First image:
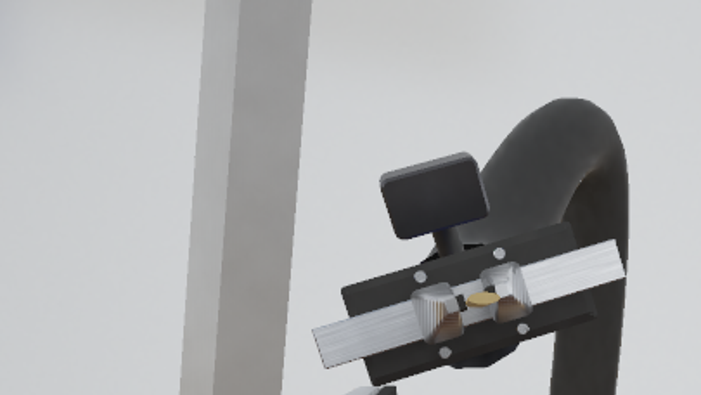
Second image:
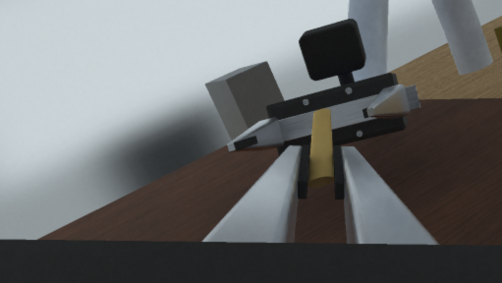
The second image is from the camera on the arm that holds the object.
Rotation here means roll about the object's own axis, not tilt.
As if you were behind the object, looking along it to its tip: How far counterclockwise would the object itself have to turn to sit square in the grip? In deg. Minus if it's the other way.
-15

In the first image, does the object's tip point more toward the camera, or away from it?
Toward
